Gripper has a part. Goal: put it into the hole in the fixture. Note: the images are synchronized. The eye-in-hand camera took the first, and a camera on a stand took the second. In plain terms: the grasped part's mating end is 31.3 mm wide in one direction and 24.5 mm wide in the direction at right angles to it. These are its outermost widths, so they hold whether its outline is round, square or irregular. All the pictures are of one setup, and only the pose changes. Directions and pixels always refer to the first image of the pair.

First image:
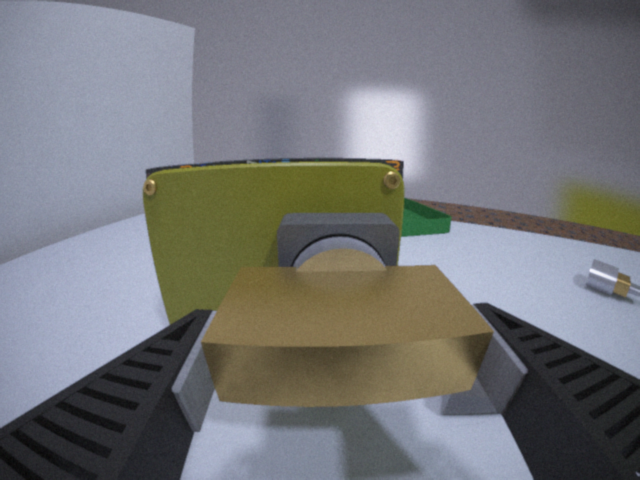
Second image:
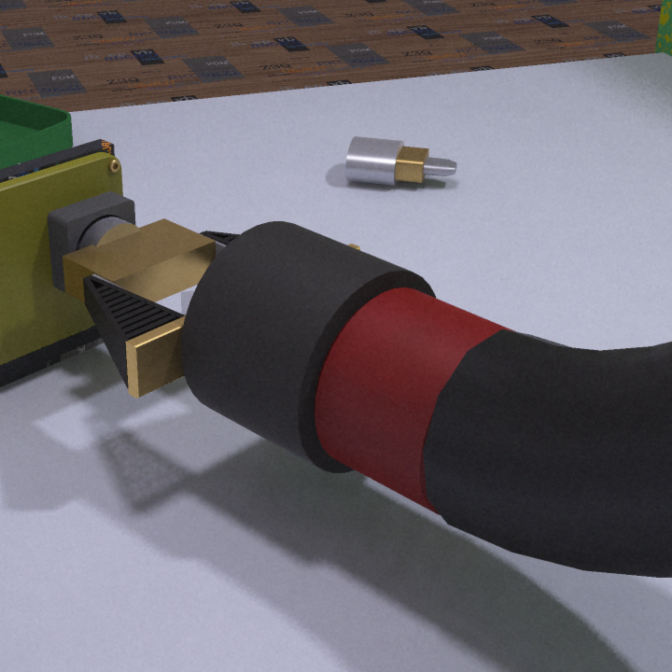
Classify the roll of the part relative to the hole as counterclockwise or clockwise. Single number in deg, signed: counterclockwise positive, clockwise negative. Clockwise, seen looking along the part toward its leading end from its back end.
0
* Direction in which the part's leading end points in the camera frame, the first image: [-0.02, -0.32, 0.95]

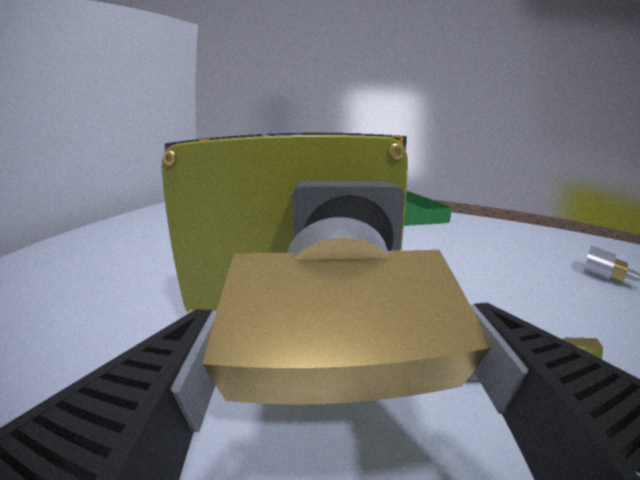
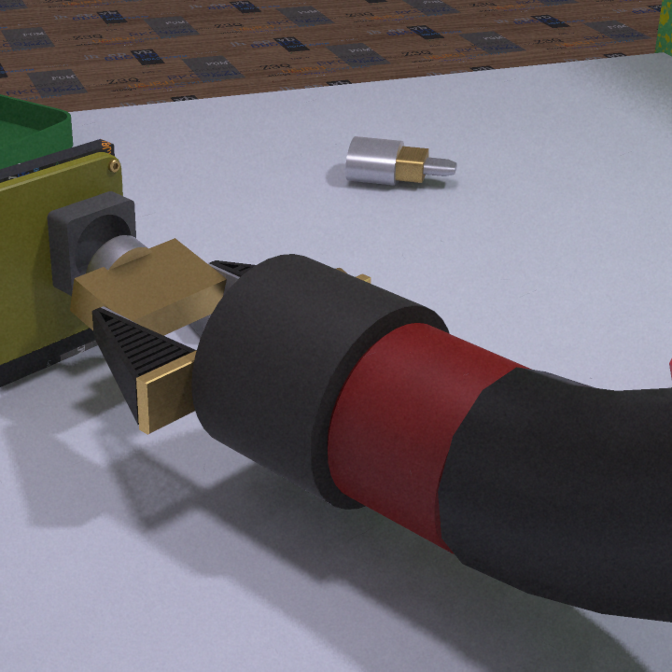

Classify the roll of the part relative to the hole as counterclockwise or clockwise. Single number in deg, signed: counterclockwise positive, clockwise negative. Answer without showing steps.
0
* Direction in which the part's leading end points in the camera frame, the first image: [-0.04, -0.57, 0.82]

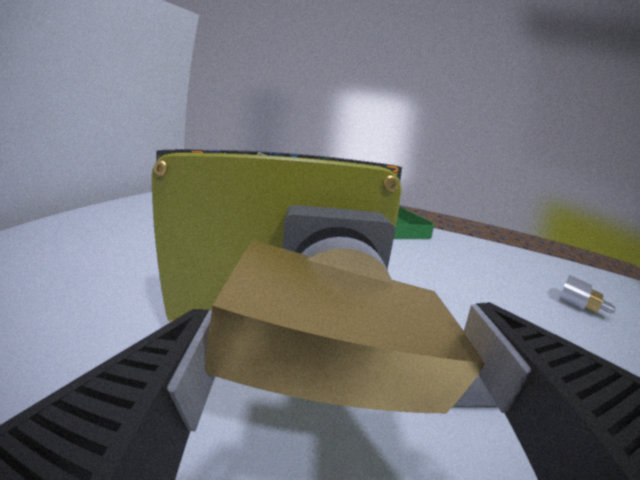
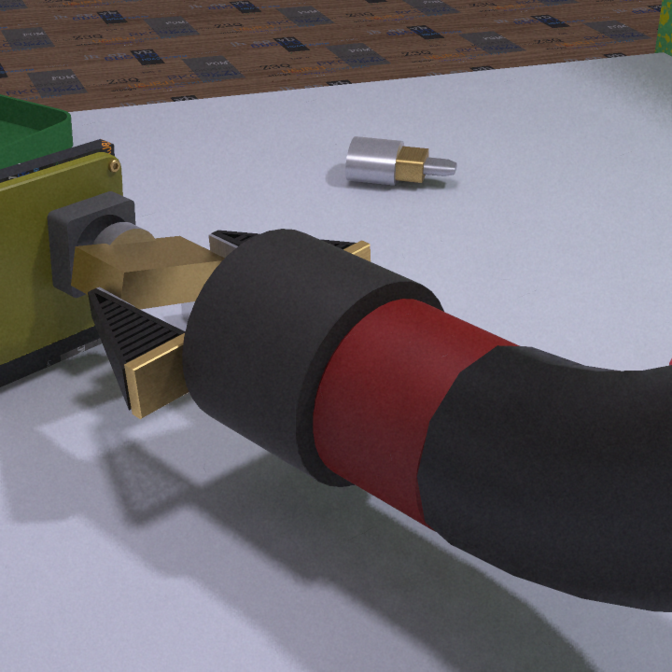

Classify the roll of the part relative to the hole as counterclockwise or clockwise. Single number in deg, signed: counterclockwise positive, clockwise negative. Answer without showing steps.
-12
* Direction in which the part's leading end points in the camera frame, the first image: [-0.02, -0.32, 0.95]

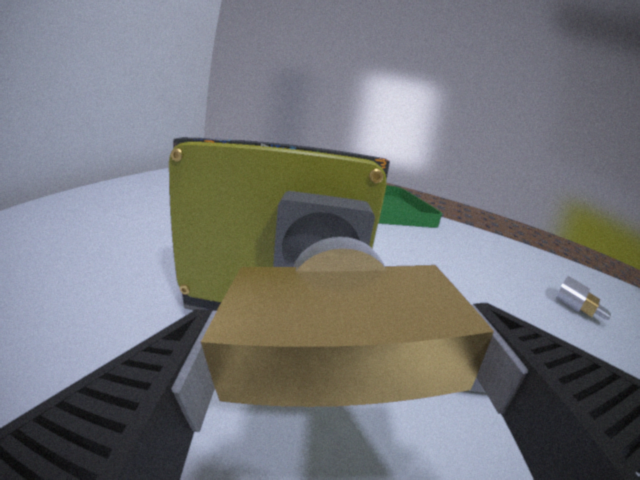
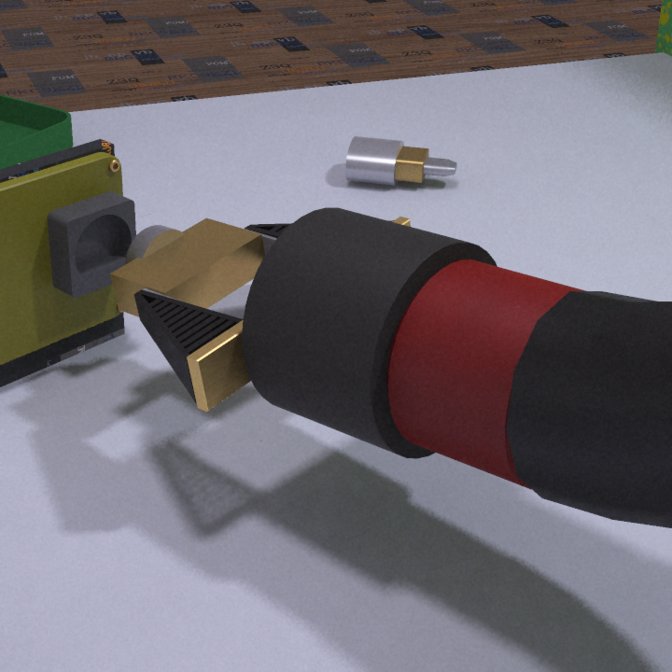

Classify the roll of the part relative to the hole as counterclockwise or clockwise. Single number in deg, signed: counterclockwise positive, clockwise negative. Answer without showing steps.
8
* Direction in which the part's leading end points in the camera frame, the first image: [-0.02, -0.32, 0.95]

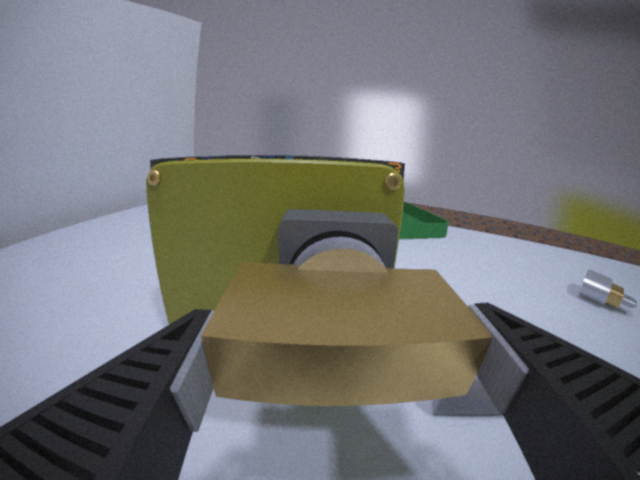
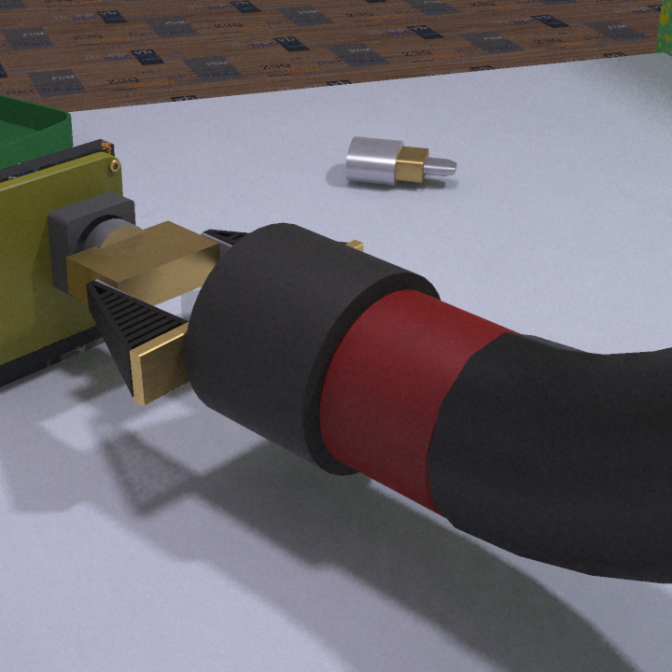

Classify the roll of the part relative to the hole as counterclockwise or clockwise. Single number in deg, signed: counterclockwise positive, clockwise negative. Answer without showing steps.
-1
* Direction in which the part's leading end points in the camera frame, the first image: [-0.02, -0.32, 0.95]

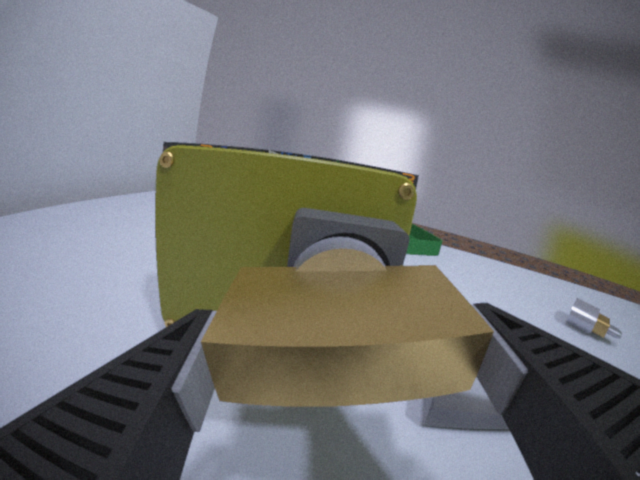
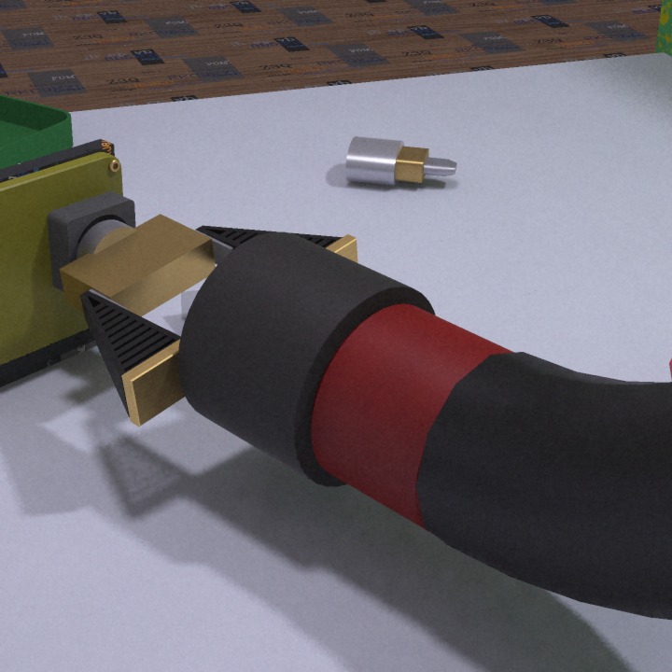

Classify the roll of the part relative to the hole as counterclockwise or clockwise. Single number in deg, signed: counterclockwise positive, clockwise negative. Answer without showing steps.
9
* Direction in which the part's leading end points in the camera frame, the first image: [-0.02, -0.32, 0.95]
